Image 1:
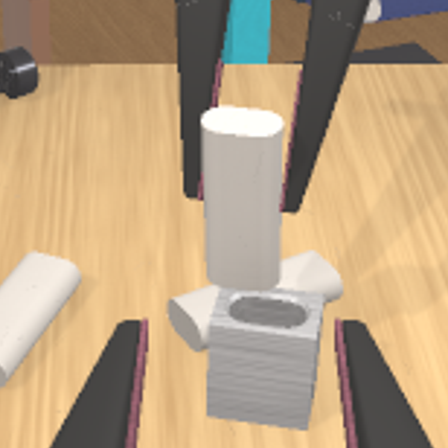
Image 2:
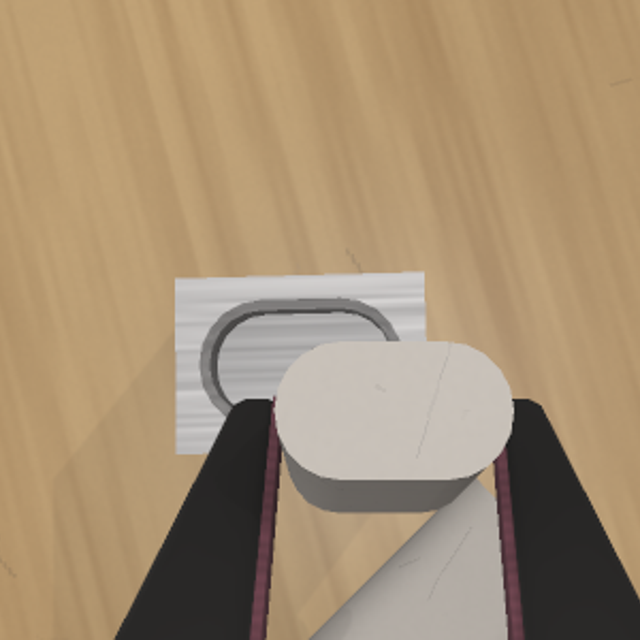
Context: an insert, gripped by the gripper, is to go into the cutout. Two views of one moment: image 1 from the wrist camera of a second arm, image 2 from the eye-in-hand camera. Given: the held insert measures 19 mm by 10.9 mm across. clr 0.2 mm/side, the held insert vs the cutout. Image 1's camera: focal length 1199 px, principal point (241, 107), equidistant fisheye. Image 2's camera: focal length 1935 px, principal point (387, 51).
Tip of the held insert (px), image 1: (243, 275)
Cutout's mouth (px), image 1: (268, 309)
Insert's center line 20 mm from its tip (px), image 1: (242, 214)
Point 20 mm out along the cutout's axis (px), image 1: (272, 243)
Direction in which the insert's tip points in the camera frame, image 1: [0.01, 0.83, 0.56]
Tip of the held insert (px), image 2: (379, 458)
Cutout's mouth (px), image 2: (301, 362)
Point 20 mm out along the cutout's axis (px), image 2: (292, 356)
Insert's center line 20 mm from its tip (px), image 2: (385, 441)
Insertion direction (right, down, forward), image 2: [0.00, 0.19, 0.98]
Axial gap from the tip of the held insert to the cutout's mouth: 1.9 mm
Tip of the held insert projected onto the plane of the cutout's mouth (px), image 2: (379, 458)
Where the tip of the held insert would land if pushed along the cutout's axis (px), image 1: (243, 281)
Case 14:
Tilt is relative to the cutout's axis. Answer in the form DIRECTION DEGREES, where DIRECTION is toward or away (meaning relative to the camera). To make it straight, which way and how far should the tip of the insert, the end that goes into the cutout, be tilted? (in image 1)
toward 5
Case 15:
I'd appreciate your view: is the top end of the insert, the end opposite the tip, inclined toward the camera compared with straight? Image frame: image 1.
Yes
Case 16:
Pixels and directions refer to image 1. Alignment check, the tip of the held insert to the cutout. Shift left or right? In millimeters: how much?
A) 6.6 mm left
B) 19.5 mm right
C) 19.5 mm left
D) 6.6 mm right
D
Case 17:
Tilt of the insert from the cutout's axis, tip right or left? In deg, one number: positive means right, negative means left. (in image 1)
2
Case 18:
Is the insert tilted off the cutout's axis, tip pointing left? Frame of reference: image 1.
No
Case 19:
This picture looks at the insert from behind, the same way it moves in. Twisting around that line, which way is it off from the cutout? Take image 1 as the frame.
Clockwise.
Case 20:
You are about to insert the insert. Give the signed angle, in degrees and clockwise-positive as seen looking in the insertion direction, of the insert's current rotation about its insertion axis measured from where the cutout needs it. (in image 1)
+2°
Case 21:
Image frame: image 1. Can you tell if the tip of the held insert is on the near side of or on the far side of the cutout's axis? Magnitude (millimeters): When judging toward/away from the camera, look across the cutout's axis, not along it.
11.0 mm to the far side
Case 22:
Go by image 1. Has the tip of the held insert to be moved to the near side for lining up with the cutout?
Yes
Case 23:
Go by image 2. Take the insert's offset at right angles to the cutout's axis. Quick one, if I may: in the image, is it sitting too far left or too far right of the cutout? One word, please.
right
